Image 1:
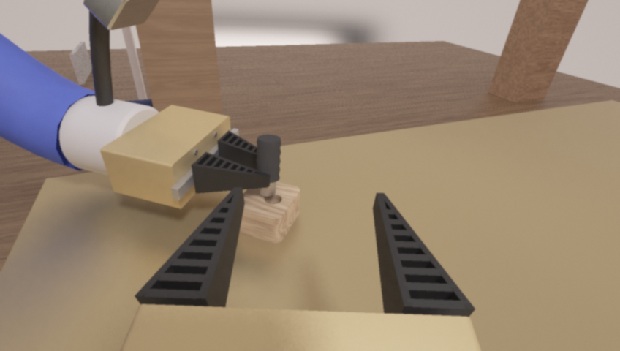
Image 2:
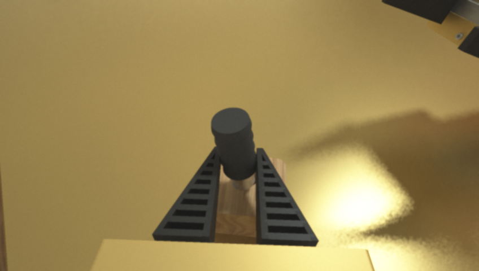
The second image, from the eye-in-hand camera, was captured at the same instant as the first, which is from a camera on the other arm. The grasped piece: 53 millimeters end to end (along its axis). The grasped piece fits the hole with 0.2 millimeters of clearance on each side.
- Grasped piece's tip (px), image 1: (267, 192)
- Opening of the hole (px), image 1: (273, 198)
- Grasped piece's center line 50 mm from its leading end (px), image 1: (269, 141)
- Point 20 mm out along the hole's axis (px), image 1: (272, 180)
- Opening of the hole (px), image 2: (246, 176)
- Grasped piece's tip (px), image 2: (243, 180)
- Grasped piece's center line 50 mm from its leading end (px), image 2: (231, 123)
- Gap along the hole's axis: 3.7 mm
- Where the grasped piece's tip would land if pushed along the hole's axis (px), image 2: (243, 183)
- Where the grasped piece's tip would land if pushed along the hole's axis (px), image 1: (267, 195)

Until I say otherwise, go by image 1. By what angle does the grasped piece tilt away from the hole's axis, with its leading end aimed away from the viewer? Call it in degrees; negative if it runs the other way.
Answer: -6

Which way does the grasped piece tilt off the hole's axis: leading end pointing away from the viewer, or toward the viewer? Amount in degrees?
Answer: Toward, 6°

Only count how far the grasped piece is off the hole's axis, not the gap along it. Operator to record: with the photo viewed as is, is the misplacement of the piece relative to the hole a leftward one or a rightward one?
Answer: Leftward

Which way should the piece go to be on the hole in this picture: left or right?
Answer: right

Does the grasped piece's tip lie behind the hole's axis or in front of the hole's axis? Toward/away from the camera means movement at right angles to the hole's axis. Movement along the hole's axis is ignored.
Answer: Behind
